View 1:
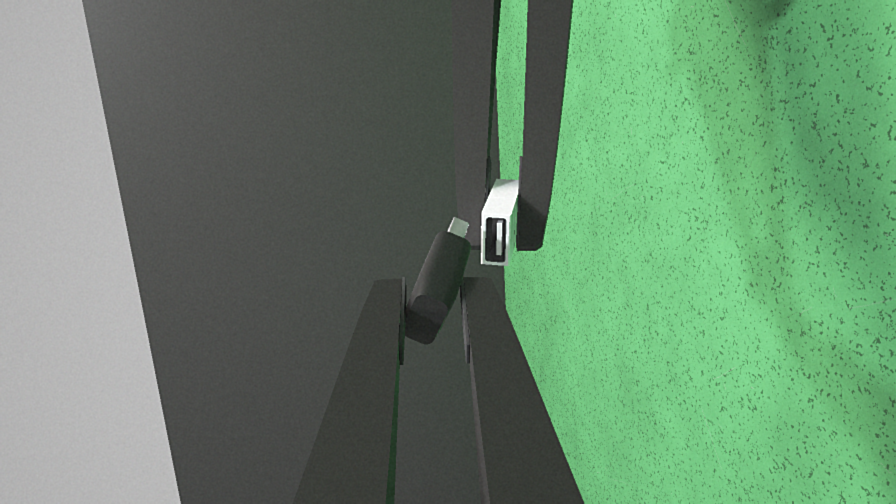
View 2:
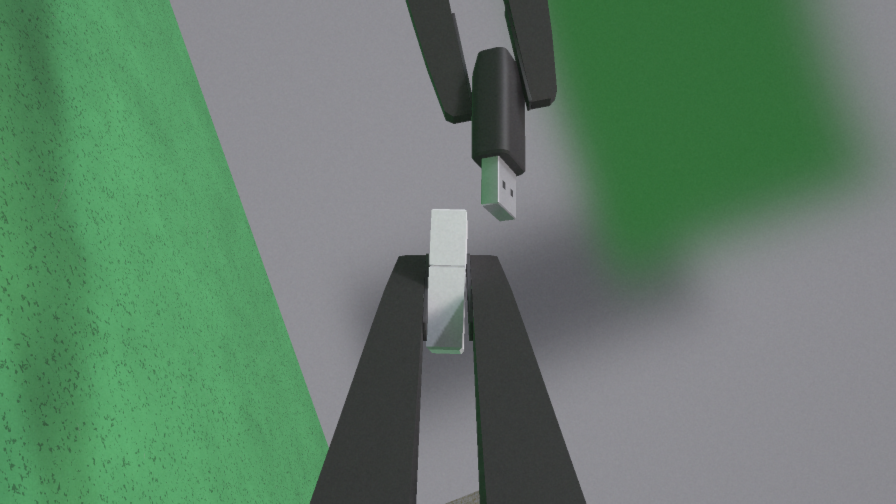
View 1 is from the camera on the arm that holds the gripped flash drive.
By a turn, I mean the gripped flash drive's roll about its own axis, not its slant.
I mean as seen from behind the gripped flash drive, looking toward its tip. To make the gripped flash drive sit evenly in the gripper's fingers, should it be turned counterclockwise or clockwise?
counterclockwise
